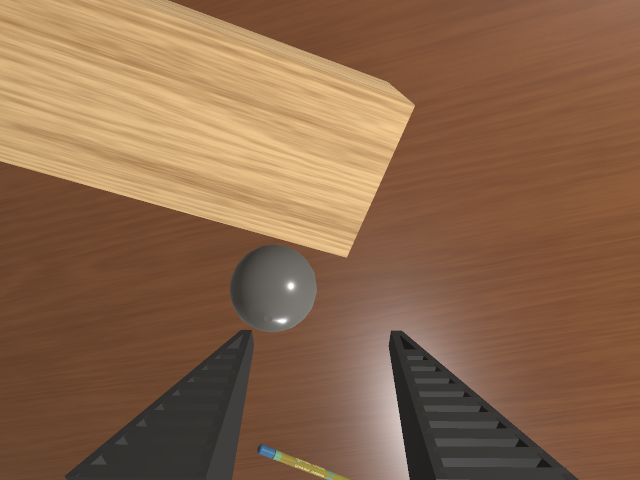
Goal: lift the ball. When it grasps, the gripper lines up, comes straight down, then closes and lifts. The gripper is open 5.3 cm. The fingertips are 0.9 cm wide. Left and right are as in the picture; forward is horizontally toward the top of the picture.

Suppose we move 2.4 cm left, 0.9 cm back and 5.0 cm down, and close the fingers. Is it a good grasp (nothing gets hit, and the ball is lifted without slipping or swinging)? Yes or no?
Yes

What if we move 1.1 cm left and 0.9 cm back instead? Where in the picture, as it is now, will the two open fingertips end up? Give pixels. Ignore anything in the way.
(227, 352) and (359, 353)

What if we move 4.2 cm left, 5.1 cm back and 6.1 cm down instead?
(209, 319) and (295, 320)
